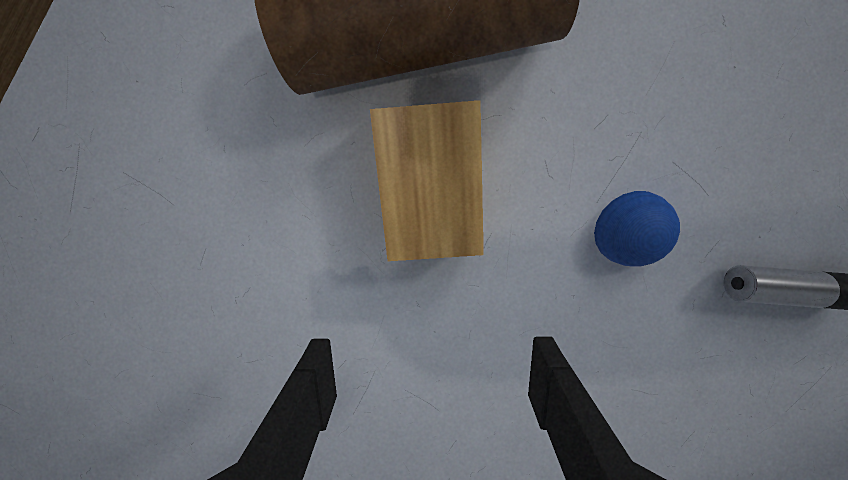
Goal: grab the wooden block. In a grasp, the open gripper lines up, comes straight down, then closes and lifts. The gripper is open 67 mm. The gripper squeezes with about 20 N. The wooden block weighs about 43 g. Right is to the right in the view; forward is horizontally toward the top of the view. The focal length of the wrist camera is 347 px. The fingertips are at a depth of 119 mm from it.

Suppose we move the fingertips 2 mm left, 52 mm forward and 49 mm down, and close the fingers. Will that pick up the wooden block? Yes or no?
Yes

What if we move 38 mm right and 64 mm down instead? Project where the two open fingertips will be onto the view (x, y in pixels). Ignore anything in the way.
(438, 285) and (569, 284)

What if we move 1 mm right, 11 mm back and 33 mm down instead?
(357, 338) and (509, 337)

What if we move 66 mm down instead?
(366, 283) and (495, 281)

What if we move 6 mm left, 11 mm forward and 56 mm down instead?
(348, 271) and (487, 269)

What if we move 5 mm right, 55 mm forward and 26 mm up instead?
(303, 242) and (609, 237)

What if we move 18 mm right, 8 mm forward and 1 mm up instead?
(385, 351) and (588, 349)

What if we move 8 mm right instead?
(358, 368) and (554, 367)

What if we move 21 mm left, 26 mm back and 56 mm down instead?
(324, 337) and (453, 336)
